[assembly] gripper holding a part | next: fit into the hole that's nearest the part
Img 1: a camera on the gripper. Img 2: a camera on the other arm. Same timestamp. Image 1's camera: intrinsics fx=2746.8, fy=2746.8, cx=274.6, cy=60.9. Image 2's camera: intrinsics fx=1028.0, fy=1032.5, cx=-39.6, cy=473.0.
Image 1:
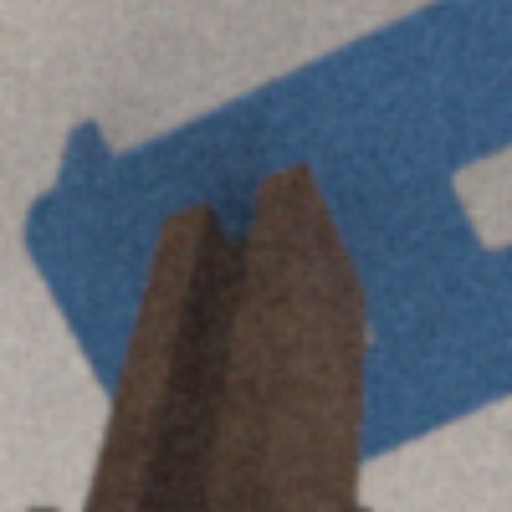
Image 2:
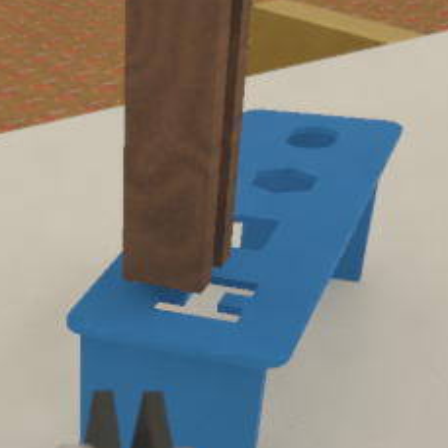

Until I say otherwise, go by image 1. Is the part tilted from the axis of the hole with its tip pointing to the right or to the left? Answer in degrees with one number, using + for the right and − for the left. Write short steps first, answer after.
Tip at (266, 256)
50 mm back along its center line: (235, 456)
If it were straight, that would be at (263, 445)
The difference has a component of 28.8 px to the left
At about 12.58 px/mm, that's 28.8 / 12.58 = 2.3 mm
Its rear end leans asin(2.3 / 50) = 3° that way, so its tip points to the right
=> 3
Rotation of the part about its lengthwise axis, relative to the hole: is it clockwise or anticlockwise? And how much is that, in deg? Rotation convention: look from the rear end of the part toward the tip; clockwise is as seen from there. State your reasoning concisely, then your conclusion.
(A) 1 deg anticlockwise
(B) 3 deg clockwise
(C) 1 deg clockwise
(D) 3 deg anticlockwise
Across its tip, its midline runs from (195, 284) to (337, 227)
Matched to the hole, that would run from (197, 288) to (335, 223)
So it's rolled about 3° clockwise
=> B
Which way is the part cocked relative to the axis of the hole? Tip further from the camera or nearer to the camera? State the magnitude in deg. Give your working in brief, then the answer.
Tip at (266, 256)
50 mm back along its center line: (235, 456)
If it were straight, that would be at (263, 445)
The difference has a component of 11.5 px further from the camera
At about 11.82 px/mm, that's 11.5 / 11.82 = 1.0 mm
Its rear end leans asin(1.0 / 50) = 1° that way, so its tip points nearer to the camera
=> 1 deg nearer
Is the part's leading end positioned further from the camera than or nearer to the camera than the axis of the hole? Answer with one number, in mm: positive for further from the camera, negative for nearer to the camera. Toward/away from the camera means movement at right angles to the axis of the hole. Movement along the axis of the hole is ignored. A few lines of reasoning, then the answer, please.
Image 1: tip at (266, 256), hole at (272, 311)
Image 2: tip at (176, 268), hole at (204, 295)
Let g be the gap along the axis, d the offset away from image 1's camera, and s the offset to the right in image 1
s ≈ -0.7 mm
In image 1 it looks -5.4 mm out along the axis: 0.32 g + 0.95 d = -5.4
In image 2 it looks 4.5 mm out along the axis: 0.89 g - 0.3 d + 0.34 s = 4.5
Solving: g = 3.1 mm, d = -6.7 mm
=> -6.7
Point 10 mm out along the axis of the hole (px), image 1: (272, 345)
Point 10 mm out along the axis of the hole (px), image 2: (209, 243)
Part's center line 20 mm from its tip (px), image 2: (181, 163)
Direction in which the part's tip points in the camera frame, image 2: [0.09, 0.77, 0.63]
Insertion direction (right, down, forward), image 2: [0.06, 0.80, 0.59]
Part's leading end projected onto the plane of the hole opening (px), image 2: (175, 284)
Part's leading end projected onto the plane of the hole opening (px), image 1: (266, 246)
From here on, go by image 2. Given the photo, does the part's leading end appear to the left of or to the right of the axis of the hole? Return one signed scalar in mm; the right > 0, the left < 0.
-5.4
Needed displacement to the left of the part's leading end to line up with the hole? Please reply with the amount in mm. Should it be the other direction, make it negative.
-5.4
